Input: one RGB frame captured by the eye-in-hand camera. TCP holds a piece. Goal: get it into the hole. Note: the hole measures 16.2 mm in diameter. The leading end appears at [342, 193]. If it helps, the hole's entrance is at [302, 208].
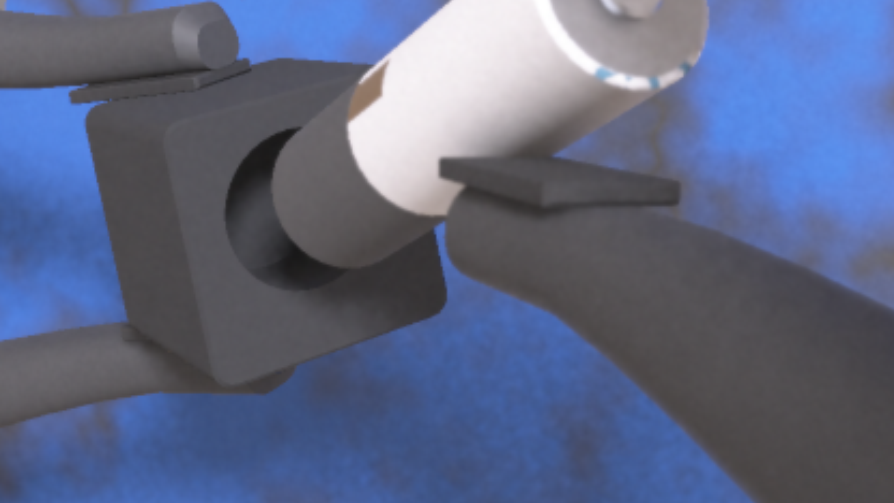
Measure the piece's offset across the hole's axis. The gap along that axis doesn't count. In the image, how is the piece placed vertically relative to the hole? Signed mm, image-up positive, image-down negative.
+2.4 mm

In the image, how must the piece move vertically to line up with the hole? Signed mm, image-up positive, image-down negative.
-2.4 mm

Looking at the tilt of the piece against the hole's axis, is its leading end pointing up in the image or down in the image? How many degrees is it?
down, 21°

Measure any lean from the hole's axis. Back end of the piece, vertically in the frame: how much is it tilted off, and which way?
21°, up
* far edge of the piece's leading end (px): [410, 210]
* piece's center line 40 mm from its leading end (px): [552, 41]
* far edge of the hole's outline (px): [373, 228]
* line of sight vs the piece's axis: 28°
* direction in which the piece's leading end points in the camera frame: [-0.46, 0.40, 0.79]
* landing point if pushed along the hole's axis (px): [303, 183]
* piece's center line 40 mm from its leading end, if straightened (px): [563, 251]
